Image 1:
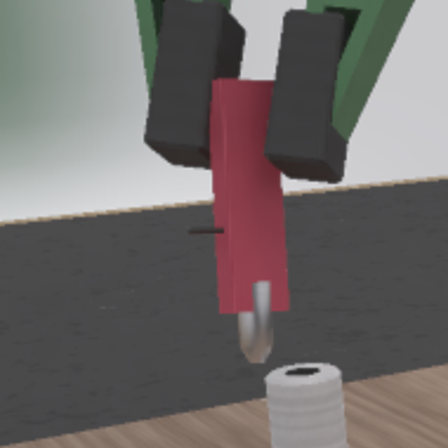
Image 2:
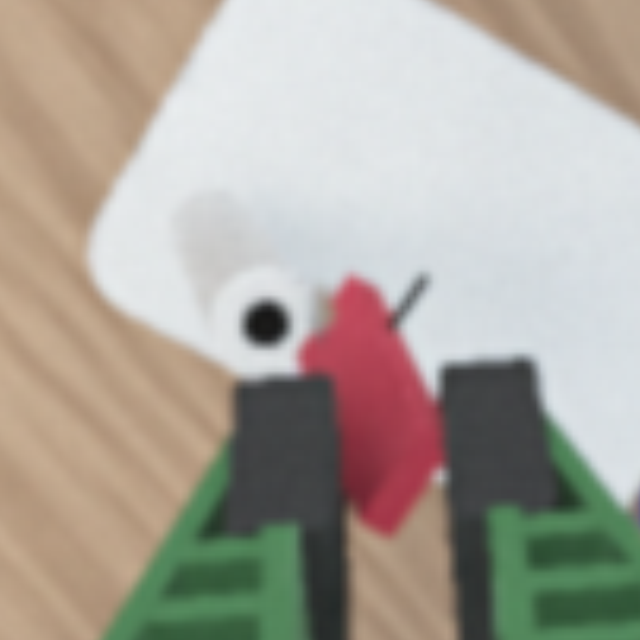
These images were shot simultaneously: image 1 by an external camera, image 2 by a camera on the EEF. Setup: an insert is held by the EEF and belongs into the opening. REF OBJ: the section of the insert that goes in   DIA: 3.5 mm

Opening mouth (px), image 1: (302, 371)
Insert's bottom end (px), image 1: (257, 362)
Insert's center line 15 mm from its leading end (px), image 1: (249, 217)
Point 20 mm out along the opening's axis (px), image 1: (284, 182)
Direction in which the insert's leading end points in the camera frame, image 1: [0.06, 1.00, -0.03]
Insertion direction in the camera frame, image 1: [0.09, 0.98, 0.20]
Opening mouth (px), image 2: (266, 324)
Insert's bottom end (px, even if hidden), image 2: (323, 292)
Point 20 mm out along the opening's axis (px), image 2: (300, 383)
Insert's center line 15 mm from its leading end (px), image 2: (362, 382)
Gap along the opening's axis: 1.7 mm
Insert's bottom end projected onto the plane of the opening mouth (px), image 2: (320, 288)
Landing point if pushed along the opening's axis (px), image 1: (259, 378)
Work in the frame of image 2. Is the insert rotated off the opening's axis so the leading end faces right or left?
Left
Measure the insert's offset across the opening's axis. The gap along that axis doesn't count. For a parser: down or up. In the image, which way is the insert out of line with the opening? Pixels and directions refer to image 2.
up
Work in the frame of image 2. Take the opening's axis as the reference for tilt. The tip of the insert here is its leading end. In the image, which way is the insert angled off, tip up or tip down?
Tip up
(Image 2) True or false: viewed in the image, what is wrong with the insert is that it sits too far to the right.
True
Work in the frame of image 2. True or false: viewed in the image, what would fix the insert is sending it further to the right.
False
